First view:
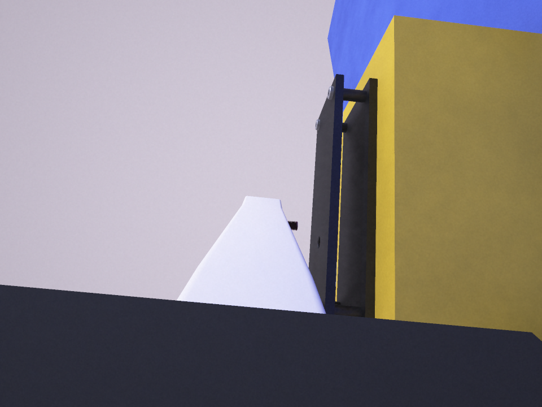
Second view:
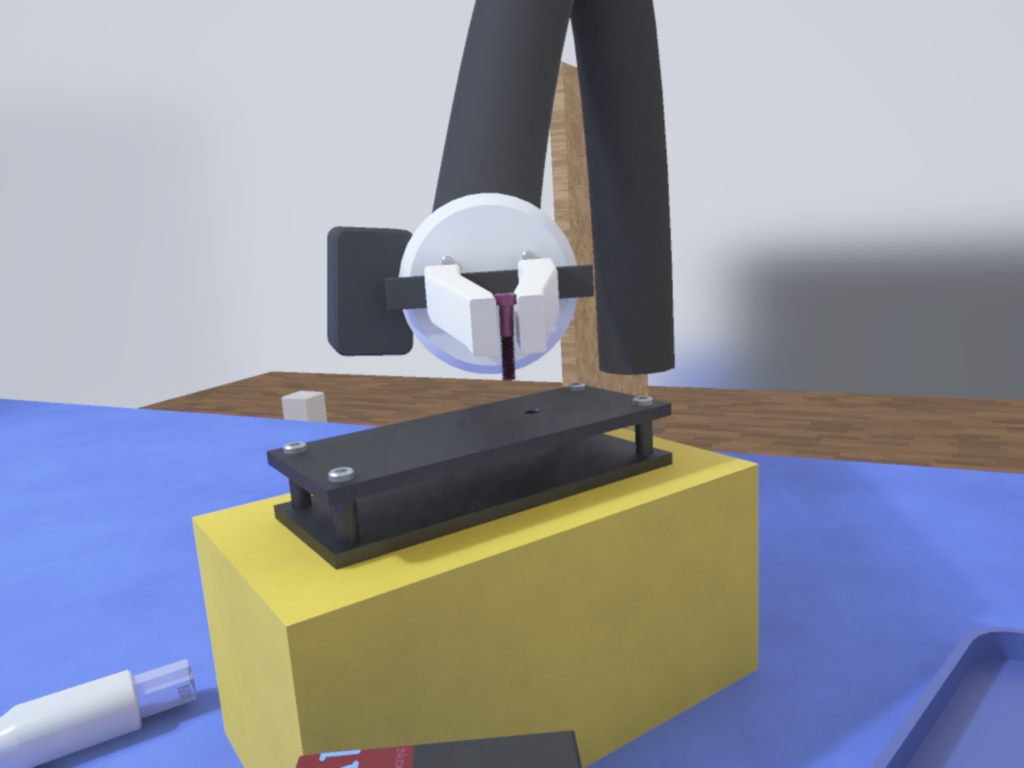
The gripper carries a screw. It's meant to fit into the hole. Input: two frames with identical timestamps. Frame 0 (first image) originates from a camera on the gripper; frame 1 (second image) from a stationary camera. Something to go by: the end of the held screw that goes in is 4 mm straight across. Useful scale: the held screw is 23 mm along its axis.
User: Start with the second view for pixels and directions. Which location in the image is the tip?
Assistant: [508, 379]
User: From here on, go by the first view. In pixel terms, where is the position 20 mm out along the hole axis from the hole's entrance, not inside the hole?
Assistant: [271, 237]
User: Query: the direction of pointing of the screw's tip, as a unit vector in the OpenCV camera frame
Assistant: [1.00, 0.07, 0.06]
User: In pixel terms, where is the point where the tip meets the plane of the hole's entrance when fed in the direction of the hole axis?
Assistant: [320, 228]
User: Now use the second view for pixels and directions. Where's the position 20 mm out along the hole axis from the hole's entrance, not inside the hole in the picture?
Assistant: [527, 340]
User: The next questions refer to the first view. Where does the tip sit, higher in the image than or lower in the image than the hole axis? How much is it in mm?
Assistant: higher, 5.9 mm
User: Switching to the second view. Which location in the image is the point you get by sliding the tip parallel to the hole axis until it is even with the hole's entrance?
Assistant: [511, 414]
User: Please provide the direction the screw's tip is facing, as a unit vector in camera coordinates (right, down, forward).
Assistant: [0.04, 0.99, 0.17]
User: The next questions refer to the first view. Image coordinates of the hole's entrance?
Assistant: [318, 242]
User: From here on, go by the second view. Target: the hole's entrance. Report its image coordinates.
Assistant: [531, 411]
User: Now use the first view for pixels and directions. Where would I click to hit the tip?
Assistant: [297, 225]
